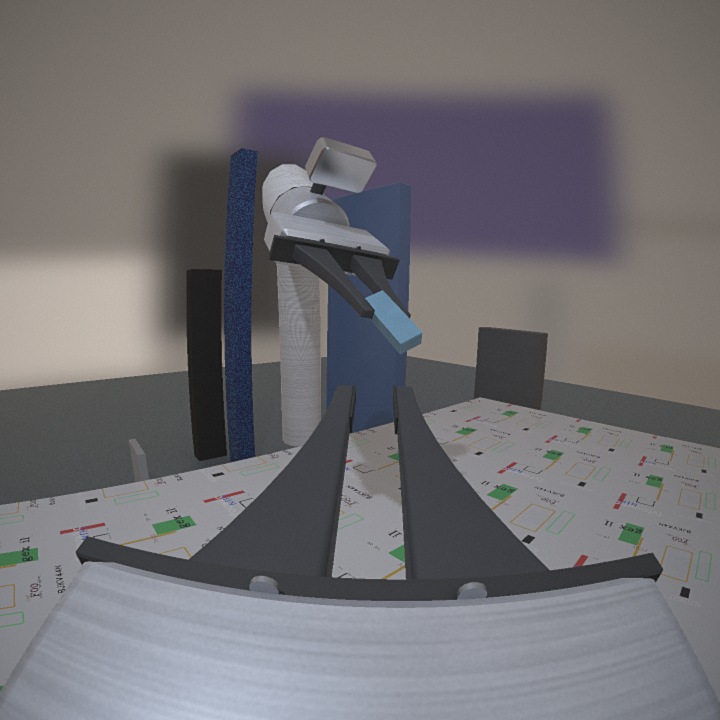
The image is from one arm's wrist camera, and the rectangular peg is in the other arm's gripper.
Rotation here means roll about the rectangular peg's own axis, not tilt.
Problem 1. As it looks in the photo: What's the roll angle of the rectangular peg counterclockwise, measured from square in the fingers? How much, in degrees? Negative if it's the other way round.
+28
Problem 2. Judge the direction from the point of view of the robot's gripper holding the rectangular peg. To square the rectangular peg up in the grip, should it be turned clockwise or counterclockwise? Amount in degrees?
Counterclockwise, 28 deg
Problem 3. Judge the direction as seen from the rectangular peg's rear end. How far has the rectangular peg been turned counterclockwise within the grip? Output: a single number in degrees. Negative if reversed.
-28
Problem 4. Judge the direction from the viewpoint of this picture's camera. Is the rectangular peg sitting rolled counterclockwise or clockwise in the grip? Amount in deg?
Counterclockwise, 28 deg
